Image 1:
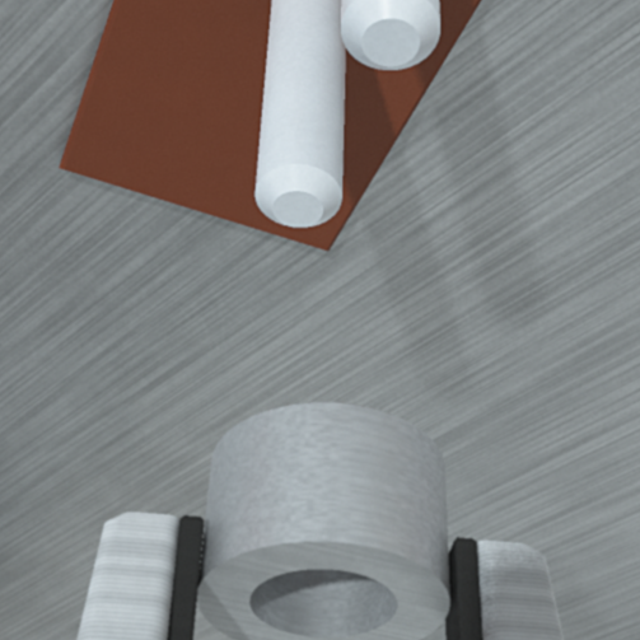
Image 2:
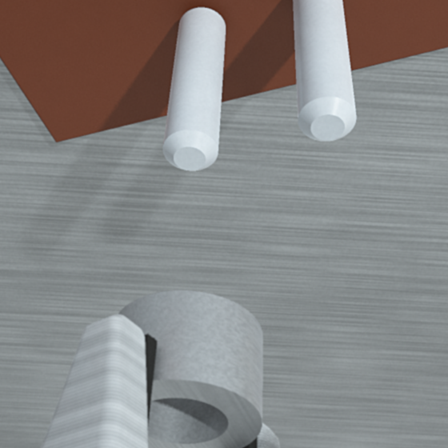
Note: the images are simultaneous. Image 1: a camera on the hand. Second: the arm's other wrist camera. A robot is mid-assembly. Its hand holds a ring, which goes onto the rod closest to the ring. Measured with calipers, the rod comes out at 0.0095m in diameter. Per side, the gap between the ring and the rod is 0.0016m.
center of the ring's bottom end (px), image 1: (328, 469)
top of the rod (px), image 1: (297, 209)
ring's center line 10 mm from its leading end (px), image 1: (325, 564)
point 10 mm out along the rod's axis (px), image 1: (294, 277)
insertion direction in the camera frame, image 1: [0.00, -0.79, 0.61]
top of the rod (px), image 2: (189, 158)
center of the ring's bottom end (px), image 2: (188, 334)
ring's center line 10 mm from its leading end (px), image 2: (182, 395)
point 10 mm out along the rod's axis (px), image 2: (185, 201)
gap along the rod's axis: 33.0 mm
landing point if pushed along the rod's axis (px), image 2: (201, 175)
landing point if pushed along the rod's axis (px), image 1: (335, 217)

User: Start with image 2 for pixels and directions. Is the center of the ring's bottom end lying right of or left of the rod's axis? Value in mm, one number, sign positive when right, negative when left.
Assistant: +2.2

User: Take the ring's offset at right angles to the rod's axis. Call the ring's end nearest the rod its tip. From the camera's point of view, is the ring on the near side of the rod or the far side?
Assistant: The far side.

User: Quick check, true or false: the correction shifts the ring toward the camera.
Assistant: True
